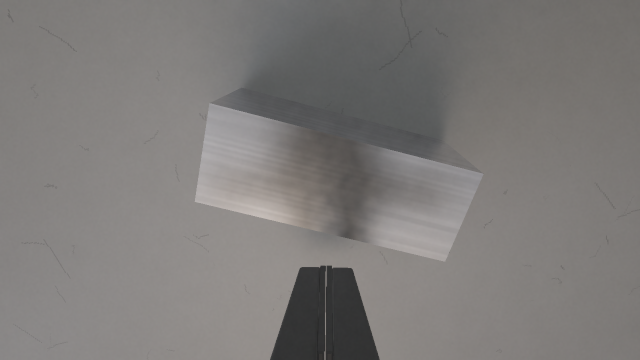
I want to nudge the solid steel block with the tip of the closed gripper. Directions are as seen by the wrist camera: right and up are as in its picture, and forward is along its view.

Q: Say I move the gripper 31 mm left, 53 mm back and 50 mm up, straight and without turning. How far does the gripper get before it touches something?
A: About 25 mm
